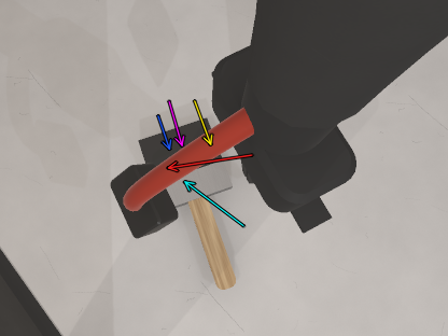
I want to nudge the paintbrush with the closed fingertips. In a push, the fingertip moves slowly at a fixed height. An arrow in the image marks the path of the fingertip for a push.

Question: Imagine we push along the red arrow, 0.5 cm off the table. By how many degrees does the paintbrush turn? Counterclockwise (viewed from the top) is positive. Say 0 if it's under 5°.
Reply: 34
